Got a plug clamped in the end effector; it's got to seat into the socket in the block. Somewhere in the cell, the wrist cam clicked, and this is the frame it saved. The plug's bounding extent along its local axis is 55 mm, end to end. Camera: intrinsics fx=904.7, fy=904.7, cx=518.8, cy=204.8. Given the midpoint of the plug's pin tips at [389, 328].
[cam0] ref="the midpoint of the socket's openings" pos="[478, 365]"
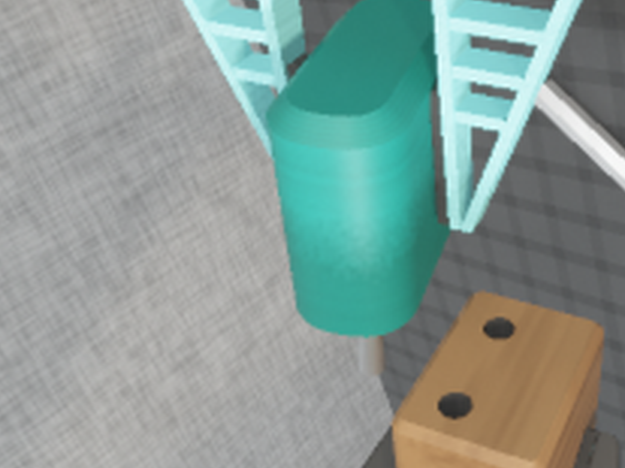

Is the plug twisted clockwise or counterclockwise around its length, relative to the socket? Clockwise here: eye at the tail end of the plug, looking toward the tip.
counterclockwise
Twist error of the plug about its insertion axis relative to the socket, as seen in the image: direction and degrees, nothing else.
counterclockwise 9°
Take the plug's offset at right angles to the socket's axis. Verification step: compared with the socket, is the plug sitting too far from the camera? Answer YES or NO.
YES
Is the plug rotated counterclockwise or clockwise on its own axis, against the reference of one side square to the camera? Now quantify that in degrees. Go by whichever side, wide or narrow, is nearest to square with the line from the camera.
clockwise, 21 deg
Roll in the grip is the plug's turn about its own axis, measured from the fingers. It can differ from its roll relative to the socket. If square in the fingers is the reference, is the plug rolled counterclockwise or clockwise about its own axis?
counterclockwise
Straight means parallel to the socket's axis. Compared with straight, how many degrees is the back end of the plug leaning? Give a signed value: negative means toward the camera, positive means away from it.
-2°
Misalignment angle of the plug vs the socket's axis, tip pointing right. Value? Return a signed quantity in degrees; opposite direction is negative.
-1
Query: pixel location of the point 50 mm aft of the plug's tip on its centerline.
[372, 82]
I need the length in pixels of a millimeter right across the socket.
5.9
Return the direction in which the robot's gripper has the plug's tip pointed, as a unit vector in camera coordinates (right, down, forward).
[-0.04, 0.78, 0.62]
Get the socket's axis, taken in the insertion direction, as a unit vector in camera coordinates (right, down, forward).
[-0.01, 0.80, 0.60]
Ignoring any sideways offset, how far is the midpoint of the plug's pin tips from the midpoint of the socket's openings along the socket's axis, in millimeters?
1 mm
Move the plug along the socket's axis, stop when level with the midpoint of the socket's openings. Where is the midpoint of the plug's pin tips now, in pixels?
[390, 332]
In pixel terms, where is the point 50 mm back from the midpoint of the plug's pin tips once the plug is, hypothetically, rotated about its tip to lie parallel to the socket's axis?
[365, 77]
